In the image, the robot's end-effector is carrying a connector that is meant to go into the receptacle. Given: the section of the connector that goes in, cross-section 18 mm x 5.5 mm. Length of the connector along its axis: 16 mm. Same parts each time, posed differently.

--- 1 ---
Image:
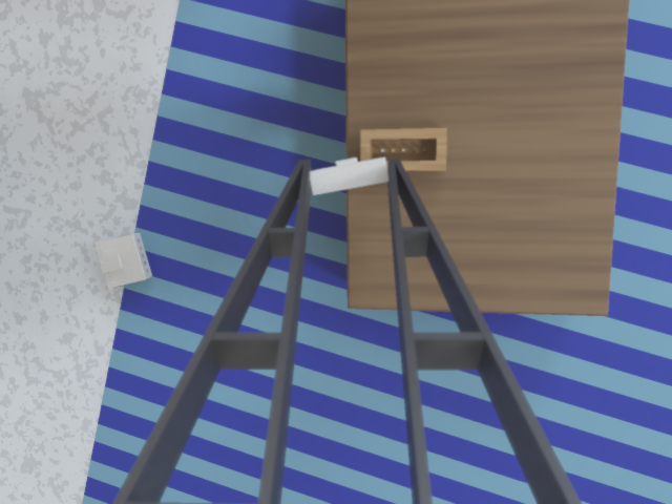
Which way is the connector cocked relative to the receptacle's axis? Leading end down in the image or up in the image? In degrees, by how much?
2° up
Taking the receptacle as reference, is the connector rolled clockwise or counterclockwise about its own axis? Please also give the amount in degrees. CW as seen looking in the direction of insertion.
10° counterclockwise
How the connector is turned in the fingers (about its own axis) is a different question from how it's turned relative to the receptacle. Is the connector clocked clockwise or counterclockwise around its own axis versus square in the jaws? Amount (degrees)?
10° counterclockwise
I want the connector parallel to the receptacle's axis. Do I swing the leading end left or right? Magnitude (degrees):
7° right
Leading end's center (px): x=349, y=173

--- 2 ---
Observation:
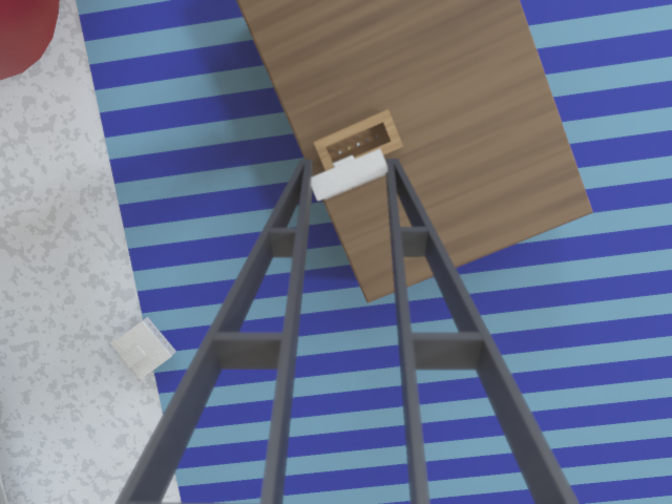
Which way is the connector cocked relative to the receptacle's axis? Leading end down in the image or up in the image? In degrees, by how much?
6° down
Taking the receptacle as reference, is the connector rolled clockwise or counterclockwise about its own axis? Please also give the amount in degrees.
1° clockwise
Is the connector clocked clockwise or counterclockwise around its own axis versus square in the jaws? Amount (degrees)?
22° counterclockwise
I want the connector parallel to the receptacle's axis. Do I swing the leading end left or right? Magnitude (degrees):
3° left
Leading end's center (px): x=351, y=178

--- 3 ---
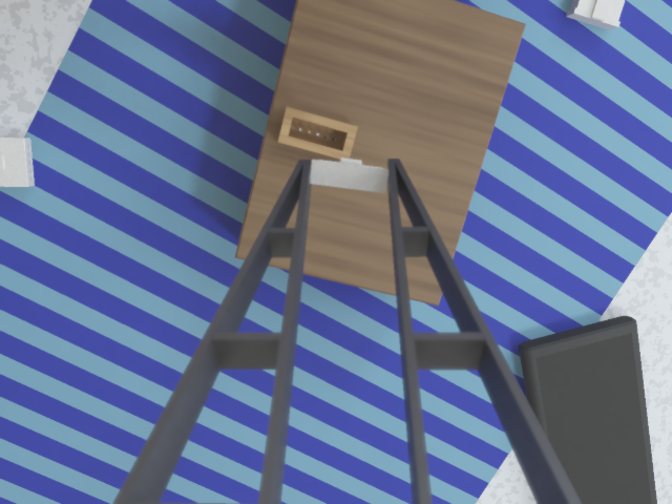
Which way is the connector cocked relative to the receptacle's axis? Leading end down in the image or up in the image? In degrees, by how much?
1° down
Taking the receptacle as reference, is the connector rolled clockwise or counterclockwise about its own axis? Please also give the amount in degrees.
8° counterclockwise
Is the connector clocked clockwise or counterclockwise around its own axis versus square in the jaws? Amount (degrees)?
8° clockwise
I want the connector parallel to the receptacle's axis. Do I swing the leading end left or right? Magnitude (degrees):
8° left
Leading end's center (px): x=349, y=173
